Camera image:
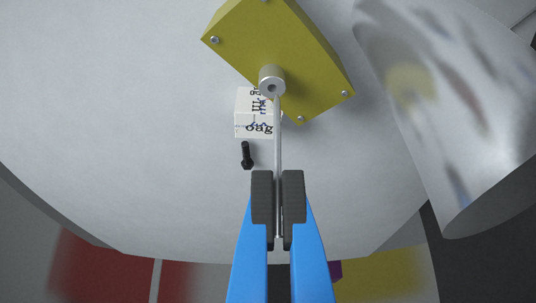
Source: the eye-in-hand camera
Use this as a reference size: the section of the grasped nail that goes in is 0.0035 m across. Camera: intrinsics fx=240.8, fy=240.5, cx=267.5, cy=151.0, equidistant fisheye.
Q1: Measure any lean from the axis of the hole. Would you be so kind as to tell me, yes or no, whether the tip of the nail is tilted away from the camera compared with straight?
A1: No

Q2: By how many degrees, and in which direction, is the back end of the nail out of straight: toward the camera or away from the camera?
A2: 19°, away from the camera

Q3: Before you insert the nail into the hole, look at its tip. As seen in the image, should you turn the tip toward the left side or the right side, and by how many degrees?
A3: The left side, 2 degrees
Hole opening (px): (272, 88)
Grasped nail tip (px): (276, 92)
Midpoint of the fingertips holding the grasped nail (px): (277, 178)
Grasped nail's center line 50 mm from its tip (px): (277, 195)
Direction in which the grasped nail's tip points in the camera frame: [0.01, -0.94, 0.34]
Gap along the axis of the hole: 4 mm
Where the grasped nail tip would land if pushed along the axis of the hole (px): (276, 87)
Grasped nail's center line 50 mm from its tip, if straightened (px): (280, 179)
